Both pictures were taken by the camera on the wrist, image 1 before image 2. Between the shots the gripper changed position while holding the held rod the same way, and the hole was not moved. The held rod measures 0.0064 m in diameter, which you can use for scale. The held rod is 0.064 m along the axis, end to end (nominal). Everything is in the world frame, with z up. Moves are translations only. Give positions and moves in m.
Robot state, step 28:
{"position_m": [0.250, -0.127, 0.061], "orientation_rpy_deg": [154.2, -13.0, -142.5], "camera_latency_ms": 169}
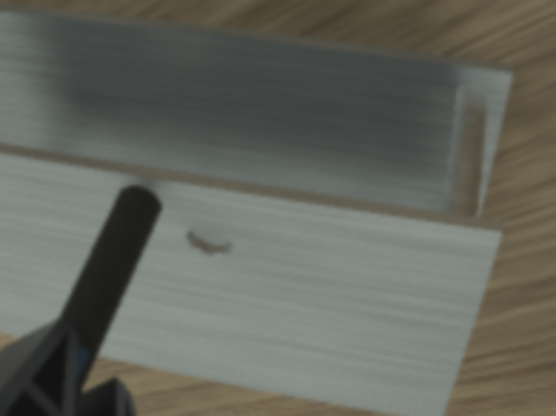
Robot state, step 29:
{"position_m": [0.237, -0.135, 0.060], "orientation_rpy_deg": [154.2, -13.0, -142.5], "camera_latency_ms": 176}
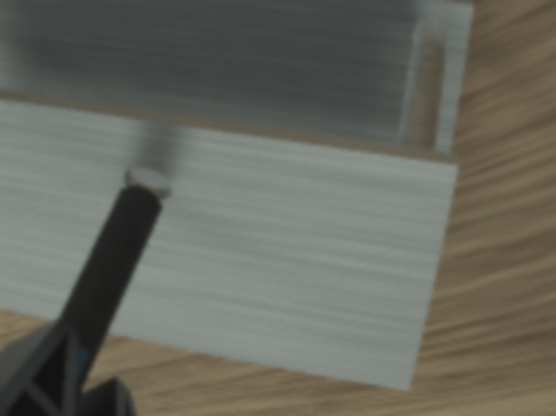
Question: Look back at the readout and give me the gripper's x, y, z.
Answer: [0.237, -0.135, 0.060]
